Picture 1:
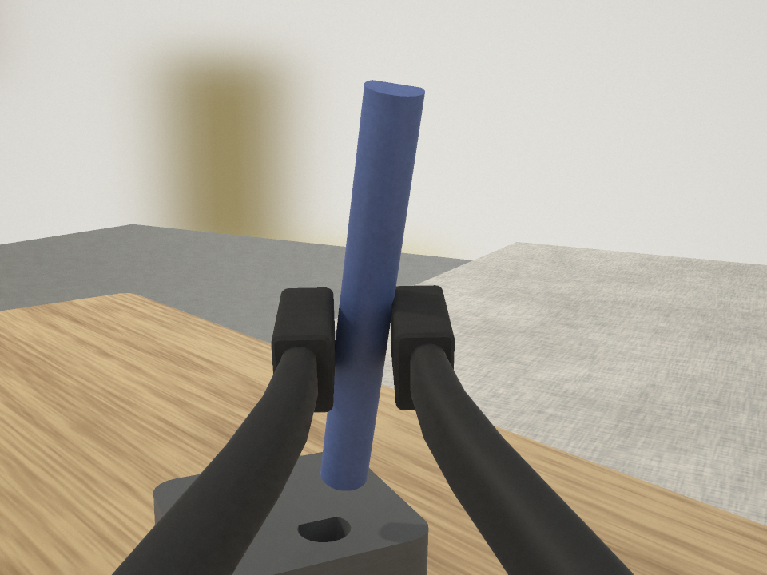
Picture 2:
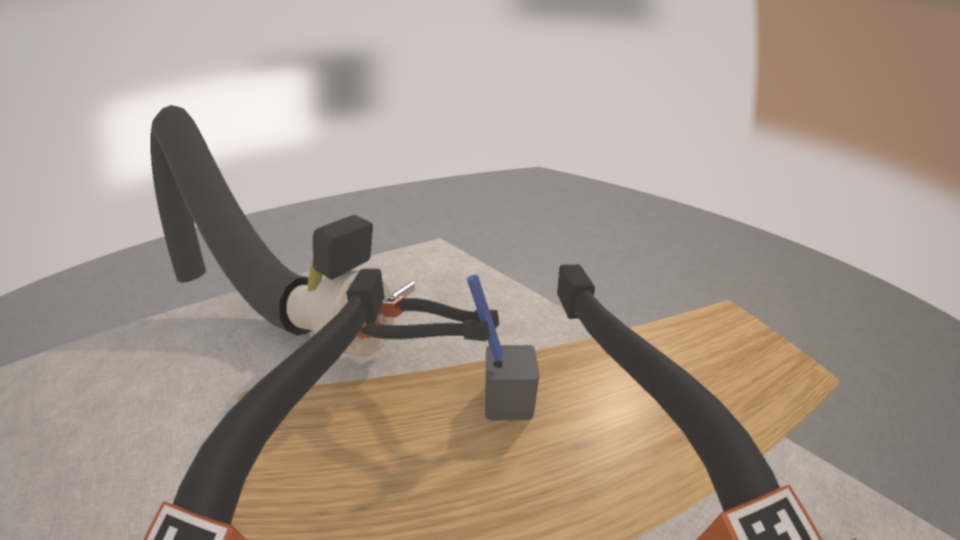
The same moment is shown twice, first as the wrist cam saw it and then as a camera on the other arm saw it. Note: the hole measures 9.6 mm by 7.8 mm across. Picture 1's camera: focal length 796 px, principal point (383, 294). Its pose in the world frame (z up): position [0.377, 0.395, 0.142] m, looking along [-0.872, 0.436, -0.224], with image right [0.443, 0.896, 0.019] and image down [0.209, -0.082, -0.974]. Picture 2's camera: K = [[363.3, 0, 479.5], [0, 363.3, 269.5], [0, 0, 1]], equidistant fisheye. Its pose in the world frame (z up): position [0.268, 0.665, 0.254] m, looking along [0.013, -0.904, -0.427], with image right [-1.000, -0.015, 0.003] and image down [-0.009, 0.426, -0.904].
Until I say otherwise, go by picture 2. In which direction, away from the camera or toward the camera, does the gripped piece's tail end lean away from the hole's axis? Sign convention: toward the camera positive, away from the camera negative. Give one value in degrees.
0
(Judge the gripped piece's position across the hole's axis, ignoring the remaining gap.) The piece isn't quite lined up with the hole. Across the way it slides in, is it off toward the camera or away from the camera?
toward
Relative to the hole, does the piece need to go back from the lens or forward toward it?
Back from the lens, 3.7 mm.
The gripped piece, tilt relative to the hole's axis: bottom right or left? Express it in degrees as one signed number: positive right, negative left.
+17
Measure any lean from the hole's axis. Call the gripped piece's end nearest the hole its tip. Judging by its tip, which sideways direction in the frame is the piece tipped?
Right
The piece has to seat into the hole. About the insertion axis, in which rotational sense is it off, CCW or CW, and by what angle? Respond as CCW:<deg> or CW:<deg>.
CW:33
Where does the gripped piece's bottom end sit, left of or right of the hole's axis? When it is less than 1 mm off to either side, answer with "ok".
ok
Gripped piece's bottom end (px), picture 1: (344, 474)
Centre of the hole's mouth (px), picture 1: (324, 528)
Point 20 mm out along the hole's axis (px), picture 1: (324, 424)
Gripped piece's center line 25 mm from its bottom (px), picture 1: (359, 357)
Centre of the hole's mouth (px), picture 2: (498, 364)
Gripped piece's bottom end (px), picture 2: (499, 357)
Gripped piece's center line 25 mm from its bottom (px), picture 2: (490, 331)
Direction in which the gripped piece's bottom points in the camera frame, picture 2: [0.28, 0.88, 0.38]
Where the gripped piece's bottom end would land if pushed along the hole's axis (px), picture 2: (498, 367)
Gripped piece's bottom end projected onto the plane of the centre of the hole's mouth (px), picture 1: (343, 524)
